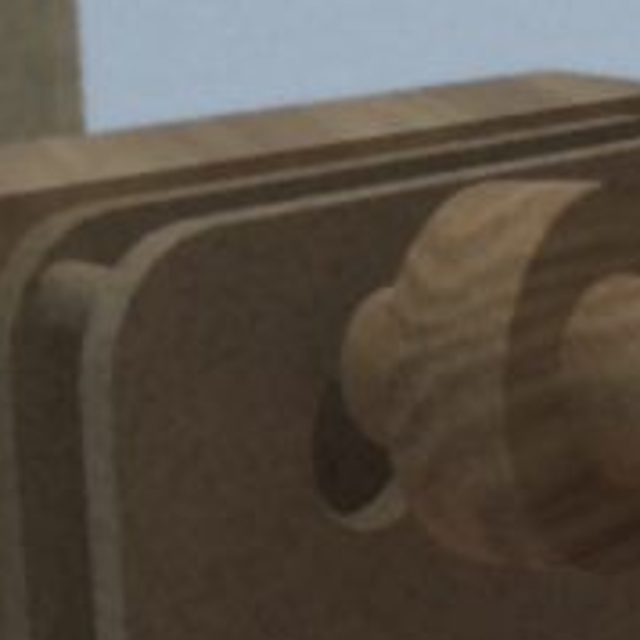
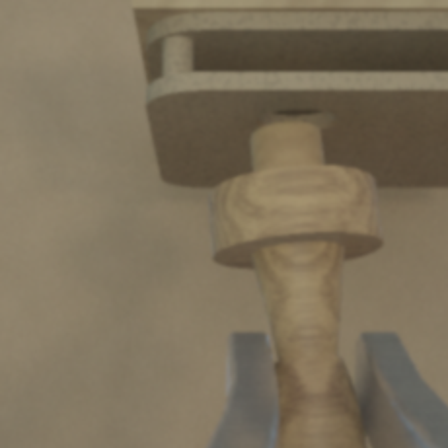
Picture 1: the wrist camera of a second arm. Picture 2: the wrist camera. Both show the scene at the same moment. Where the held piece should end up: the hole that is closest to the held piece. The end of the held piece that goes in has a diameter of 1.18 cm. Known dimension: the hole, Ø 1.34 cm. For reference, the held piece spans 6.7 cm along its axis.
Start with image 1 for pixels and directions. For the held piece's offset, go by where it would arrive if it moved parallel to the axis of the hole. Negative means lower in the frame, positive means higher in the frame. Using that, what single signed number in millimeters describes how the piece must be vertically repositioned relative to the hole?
-5.3 mm
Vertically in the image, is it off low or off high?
High
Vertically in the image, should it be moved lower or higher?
Lower
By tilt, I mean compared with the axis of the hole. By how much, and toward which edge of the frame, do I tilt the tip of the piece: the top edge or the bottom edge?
6° toward the top edge
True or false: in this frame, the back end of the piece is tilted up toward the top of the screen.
True
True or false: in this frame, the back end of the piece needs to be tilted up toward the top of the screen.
False
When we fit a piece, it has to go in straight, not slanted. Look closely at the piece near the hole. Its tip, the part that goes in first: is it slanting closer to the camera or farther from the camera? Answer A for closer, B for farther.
A
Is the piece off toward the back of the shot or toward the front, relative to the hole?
Toward the front
